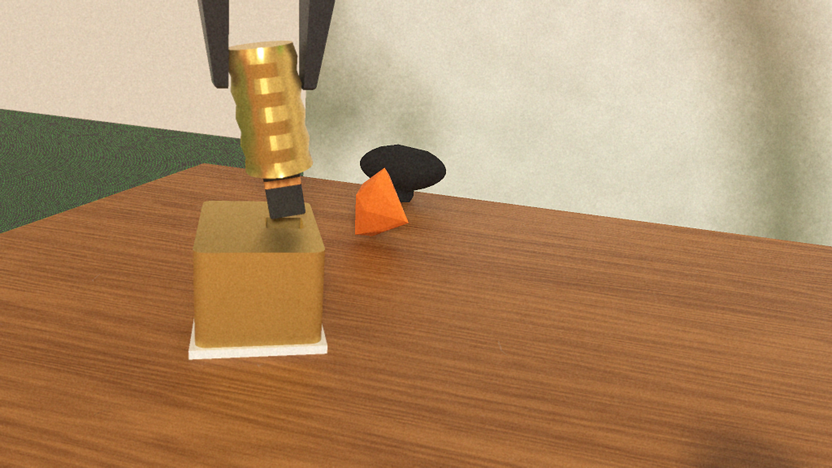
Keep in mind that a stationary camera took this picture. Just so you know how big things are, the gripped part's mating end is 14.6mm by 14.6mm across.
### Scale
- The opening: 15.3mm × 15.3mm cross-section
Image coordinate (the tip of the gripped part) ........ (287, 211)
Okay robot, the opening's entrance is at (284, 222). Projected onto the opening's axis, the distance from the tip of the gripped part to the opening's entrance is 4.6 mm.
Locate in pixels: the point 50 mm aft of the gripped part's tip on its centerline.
(267, 91)
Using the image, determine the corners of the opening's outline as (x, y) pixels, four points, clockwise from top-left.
(265, 217), (301, 217), (304, 228), (266, 228)
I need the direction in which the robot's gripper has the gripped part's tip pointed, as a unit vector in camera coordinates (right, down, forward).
[0.09, 0.93, 0.36]
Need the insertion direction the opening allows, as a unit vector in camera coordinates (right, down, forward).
[-0.08, 0.95, 0.30]
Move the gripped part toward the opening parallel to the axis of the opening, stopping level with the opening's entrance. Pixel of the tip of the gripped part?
(286, 221)
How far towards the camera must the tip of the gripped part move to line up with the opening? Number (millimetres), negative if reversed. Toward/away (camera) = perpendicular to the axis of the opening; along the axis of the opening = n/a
1.4
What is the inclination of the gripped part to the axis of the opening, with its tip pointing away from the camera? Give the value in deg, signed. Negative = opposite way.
2
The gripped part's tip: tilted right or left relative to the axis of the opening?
right
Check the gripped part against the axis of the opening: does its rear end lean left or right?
left
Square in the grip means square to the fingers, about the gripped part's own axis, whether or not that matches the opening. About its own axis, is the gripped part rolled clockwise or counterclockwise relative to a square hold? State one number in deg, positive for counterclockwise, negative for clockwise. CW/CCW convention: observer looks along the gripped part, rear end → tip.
-9
